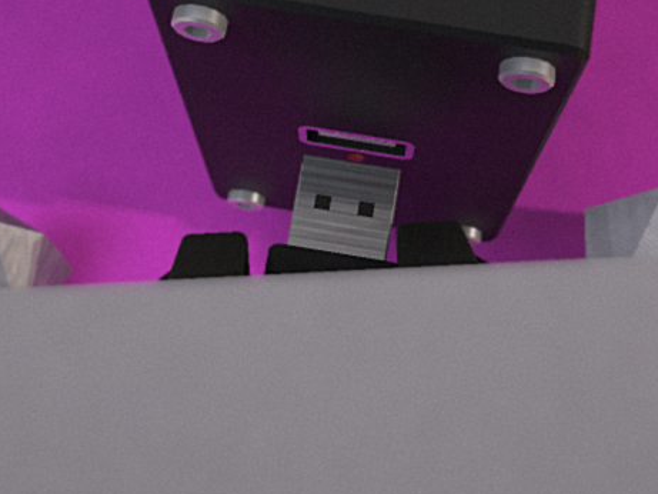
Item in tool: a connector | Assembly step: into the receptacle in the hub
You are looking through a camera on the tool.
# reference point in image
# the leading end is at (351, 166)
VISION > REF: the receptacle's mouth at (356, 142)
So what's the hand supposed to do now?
It's lined up and straight, so push it straight in.
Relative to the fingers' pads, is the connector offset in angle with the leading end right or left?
right
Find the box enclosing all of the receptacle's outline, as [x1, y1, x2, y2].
[306, 128, 406, 156]
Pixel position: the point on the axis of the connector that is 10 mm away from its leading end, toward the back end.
(338, 244)
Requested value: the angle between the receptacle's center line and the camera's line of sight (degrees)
72 degrees
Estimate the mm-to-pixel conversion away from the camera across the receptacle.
2.5
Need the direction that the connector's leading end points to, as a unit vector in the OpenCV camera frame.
[0.16, -0.95, 0.26]
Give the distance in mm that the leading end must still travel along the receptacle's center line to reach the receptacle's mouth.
3.2 mm
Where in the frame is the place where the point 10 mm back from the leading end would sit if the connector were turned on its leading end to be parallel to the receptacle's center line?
(338, 244)
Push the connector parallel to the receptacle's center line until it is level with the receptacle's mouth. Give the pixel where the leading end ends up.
(356, 142)
